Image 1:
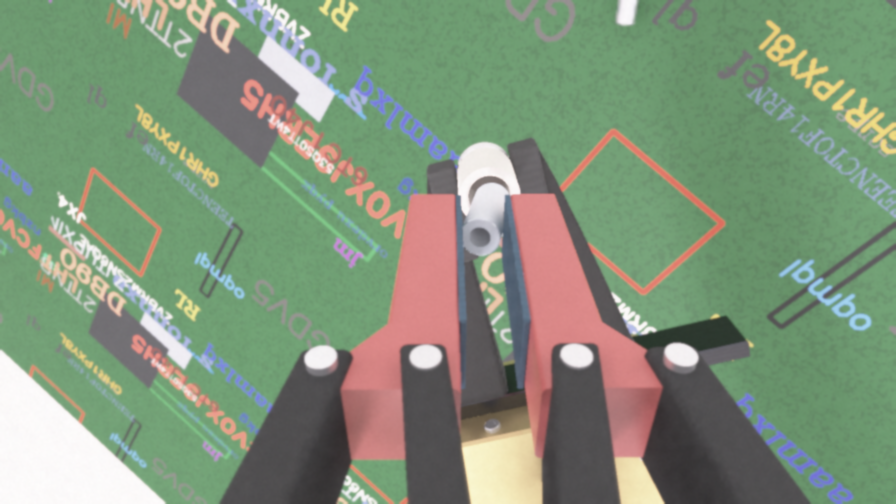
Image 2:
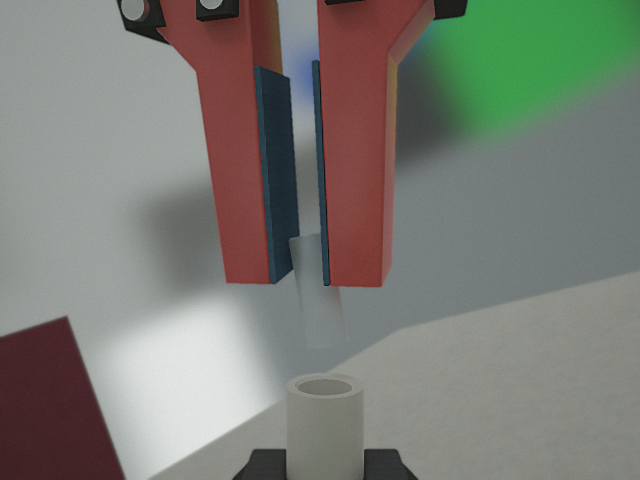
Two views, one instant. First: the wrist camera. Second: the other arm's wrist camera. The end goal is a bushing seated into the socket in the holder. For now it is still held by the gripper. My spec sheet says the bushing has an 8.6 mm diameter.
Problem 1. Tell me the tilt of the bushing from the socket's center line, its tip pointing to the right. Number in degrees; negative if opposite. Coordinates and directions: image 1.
10.4

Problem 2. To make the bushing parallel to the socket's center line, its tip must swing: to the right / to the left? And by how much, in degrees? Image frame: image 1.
Left, 10.4 degrees

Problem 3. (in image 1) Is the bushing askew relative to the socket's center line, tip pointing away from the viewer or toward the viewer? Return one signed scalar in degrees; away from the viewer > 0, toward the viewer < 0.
2.3

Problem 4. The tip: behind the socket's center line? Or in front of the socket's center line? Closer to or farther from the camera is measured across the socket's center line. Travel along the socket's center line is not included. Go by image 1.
In front

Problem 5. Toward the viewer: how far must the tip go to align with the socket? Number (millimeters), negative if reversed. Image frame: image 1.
-2
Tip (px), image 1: x=492, y=200
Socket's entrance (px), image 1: x=489, y=196
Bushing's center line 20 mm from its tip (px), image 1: x=481, y=232
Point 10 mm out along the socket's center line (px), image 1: x=492, y=211
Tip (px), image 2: x=328, y=343
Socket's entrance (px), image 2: x=325, y=384
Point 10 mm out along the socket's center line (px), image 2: x=325, y=334
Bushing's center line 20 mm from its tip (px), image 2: x=310, y=246
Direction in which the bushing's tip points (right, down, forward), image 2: [0.18, 0.98, -0.03]
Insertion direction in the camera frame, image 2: [0.00, 1.00, 0.02]
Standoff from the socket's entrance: 8 mm
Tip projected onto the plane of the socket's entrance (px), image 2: x=328, y=381
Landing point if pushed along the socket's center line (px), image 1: x=490, y=189
